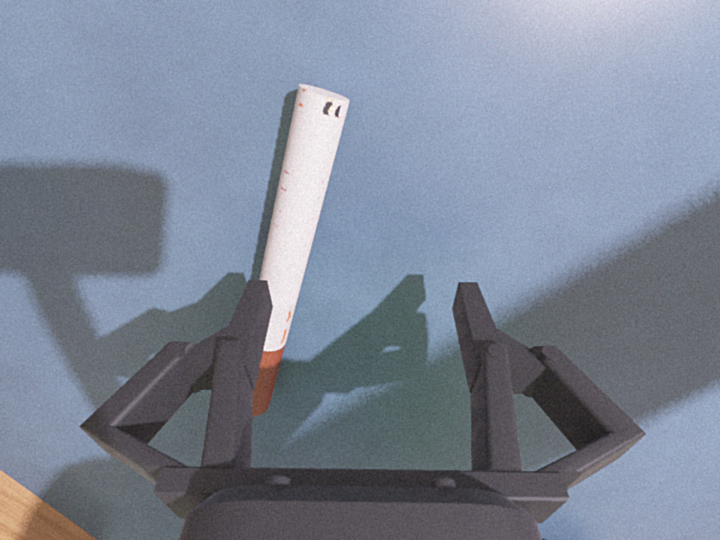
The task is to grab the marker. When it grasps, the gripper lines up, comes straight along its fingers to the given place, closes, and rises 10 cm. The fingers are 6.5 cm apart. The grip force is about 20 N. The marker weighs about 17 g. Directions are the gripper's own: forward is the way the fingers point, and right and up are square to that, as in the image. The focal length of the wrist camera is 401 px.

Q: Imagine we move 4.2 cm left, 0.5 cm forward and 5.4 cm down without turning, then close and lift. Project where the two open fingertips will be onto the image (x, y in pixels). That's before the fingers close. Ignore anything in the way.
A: [197, 365] and [340, 367]

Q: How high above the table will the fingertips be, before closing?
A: 0.5 cm

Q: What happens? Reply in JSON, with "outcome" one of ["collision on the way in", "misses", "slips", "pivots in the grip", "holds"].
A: {"outcome": "holds"}

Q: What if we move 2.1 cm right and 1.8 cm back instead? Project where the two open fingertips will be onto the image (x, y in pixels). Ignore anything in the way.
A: [326, 336] and [530, 338]

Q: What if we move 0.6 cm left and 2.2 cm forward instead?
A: [264, 253] and [430, 254]

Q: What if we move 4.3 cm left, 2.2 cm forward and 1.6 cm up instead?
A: [158, 217] and [335, 219]

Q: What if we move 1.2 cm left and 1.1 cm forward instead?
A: [244, 272] and [418, 274]
